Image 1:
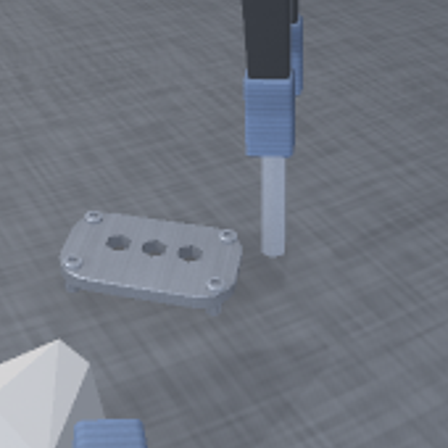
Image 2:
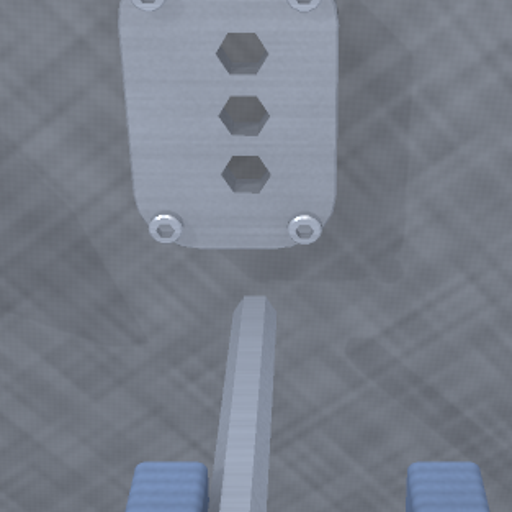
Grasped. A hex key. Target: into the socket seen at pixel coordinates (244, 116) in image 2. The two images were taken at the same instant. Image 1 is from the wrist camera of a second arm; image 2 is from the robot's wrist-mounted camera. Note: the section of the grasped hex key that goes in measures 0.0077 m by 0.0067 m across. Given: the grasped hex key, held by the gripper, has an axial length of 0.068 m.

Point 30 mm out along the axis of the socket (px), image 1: (157, 167)
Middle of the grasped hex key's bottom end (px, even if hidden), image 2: (255, 310)
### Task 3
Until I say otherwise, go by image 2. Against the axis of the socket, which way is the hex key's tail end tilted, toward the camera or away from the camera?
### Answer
Toward
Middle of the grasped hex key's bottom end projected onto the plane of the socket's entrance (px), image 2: (256, 294)
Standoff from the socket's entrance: 4 mm
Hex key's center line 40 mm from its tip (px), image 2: (239, 490)
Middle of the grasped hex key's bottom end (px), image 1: (273, 251)
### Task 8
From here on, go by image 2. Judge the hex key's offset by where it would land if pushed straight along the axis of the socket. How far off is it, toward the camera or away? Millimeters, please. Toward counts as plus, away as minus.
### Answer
-36 mm
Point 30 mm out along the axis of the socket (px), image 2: (227, 225)
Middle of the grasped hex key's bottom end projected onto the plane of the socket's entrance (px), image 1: (272, 262)
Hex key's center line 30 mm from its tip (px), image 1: (273, 167)
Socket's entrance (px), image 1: (154, 248)
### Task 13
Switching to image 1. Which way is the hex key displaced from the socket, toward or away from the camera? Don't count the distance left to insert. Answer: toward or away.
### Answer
toward
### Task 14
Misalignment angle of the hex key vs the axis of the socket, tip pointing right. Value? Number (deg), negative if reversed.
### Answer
5.7
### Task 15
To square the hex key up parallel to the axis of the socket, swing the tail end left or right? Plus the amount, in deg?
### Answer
Right, 5.7°
